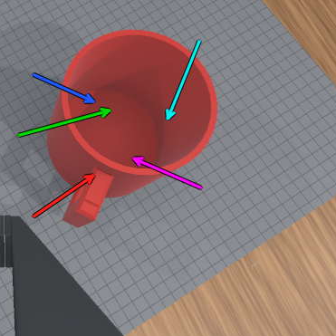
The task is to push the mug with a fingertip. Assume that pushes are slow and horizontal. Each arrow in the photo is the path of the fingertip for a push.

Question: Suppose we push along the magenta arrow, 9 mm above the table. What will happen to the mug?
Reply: It slides along with almost no turn.

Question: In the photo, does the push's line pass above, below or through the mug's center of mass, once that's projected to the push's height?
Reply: Through it

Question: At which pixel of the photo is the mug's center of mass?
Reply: (112, 133)

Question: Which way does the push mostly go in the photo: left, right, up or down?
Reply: left

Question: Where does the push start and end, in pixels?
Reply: From (200, 187) to (134, 158)
